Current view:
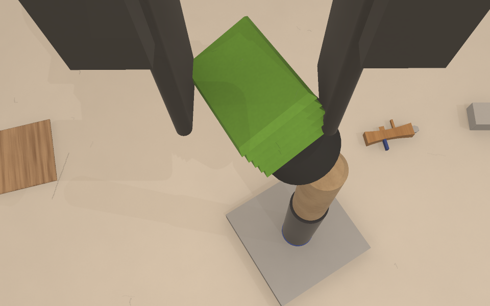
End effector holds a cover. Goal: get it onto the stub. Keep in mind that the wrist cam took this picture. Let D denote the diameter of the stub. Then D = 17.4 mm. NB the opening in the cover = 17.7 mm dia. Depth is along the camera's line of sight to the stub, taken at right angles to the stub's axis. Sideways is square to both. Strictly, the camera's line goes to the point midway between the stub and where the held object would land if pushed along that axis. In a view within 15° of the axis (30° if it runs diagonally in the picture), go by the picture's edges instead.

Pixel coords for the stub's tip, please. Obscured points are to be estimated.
(326, 167)
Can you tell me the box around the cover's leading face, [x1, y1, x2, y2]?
[264, 110, 341, 185]
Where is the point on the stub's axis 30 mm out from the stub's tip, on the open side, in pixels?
(340, 137)
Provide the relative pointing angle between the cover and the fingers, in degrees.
23
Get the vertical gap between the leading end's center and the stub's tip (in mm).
19.4
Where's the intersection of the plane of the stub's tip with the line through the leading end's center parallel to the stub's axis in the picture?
(297, 165)
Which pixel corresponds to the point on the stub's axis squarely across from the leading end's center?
(334, 149)
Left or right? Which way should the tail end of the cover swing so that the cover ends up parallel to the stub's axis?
Right
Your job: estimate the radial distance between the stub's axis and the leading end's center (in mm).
11.1
